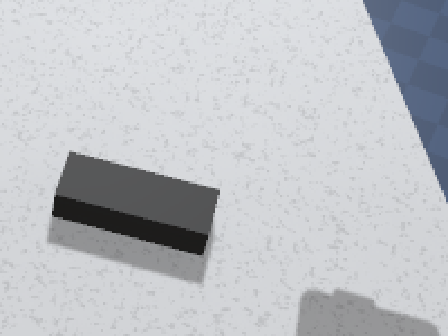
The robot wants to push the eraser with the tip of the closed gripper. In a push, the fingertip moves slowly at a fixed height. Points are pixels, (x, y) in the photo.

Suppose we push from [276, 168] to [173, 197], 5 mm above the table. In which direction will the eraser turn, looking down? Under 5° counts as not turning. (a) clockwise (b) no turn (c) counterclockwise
a
